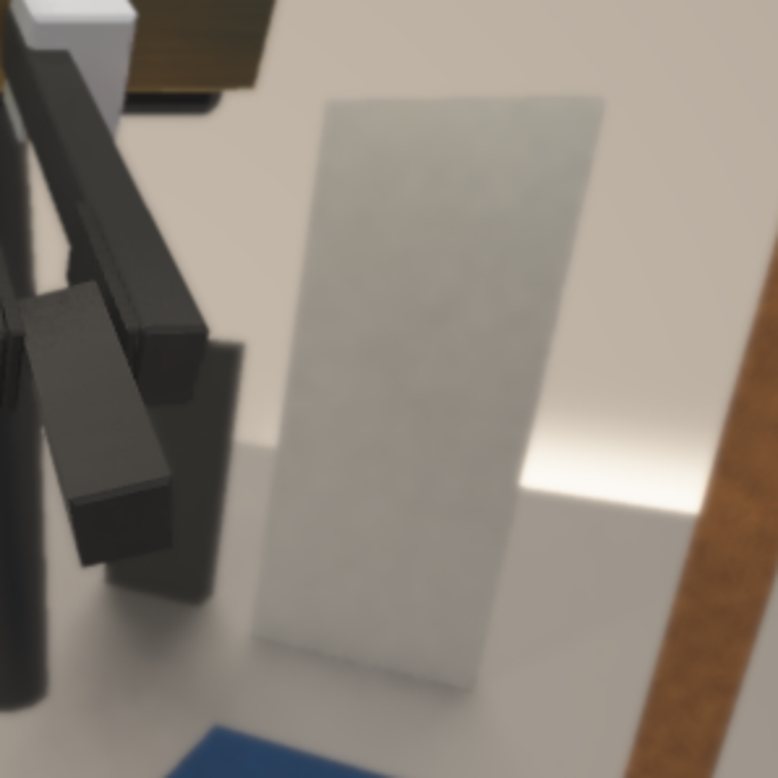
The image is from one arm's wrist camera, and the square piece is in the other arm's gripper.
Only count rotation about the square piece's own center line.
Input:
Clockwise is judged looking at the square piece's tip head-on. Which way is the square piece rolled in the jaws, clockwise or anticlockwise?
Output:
anticlockwise
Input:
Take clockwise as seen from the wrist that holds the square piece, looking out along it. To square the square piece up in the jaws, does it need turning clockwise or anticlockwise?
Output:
anticlockwise
